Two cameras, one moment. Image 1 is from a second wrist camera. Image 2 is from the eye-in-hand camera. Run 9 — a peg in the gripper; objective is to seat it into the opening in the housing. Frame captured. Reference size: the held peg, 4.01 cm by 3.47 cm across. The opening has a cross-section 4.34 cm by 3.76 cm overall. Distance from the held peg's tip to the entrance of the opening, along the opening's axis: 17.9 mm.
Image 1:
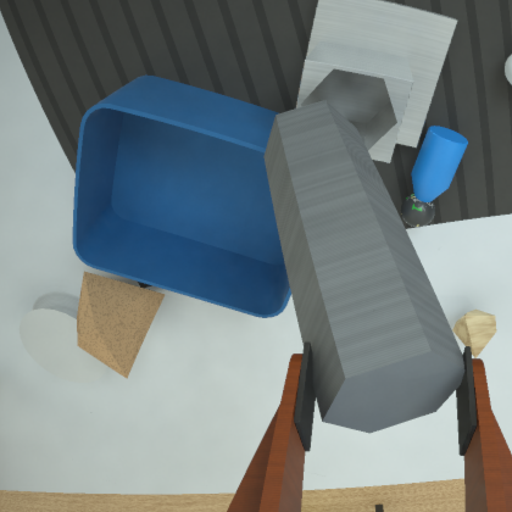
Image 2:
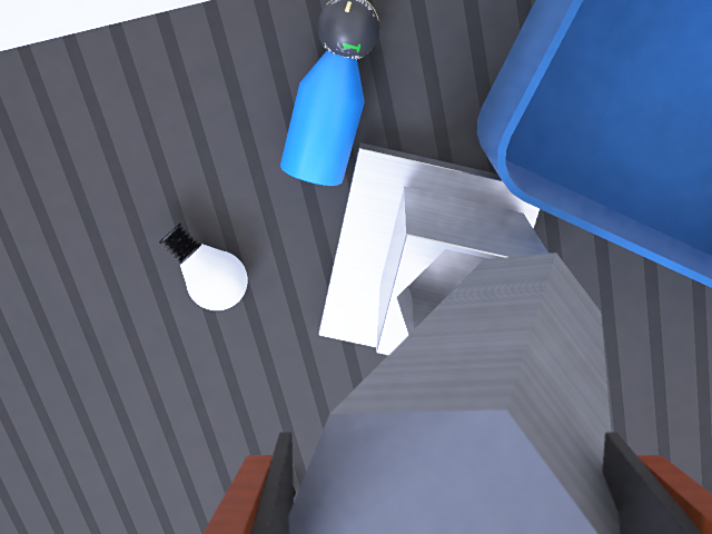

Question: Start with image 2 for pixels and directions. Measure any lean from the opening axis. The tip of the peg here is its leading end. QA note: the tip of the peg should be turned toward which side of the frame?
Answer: Left
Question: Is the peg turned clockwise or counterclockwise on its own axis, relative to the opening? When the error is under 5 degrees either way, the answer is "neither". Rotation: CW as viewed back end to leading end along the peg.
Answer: Counterclockwise
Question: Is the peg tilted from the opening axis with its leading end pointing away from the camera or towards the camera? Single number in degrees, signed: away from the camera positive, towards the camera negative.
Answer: 16.0
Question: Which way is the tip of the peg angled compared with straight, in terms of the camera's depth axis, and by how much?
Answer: Away from the camera, 16.0°
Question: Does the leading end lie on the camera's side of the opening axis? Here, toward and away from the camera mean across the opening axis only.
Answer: Yes
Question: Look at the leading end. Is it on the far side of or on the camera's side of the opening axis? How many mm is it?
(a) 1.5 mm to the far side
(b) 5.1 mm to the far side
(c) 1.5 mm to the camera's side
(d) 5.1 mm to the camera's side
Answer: c
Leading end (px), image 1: [310, 141]
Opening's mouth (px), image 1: [349, 112]
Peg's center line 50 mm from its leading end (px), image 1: [334, 214]
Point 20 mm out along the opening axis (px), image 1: [346, 126]
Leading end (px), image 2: [525, 316]
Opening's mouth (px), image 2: [464, 311]
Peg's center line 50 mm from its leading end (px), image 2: [506, 369]
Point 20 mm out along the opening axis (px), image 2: [470, 341]
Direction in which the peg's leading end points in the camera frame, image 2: [0.31, -0.16, 0.94]
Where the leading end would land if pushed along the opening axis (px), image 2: [515, 291]
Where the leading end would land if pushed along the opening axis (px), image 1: [314, 128]
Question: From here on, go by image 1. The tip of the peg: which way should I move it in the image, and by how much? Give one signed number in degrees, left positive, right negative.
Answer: -18.1°
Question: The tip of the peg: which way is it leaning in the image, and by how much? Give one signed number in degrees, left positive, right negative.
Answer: 18.1°
